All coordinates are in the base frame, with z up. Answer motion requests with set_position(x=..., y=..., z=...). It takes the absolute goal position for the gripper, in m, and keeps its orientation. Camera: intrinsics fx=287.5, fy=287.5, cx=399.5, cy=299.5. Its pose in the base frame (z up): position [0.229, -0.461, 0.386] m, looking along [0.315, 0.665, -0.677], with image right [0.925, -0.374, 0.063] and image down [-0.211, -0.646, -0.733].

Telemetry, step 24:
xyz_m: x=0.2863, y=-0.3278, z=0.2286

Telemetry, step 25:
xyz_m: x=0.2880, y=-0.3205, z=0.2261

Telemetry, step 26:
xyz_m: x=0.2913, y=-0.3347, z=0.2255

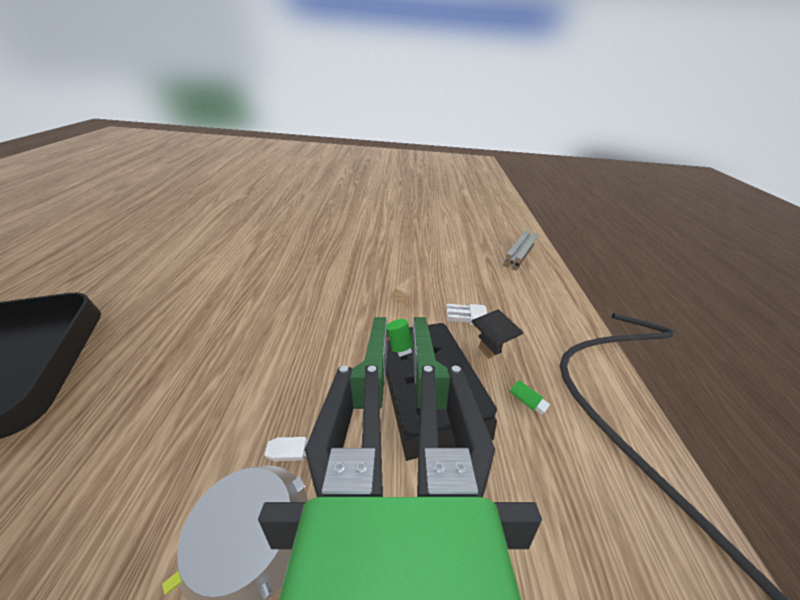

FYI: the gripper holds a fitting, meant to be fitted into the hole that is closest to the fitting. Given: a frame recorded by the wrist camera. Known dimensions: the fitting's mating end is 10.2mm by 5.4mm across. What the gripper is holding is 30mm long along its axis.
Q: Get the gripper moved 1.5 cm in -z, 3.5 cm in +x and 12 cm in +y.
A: set_position(x=0.3263, y=-0.2147, z=0.2105)

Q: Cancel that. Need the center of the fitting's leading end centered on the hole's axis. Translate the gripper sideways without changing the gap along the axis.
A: set_position(x=0.2975, y=-0.3376, z=0.2258)
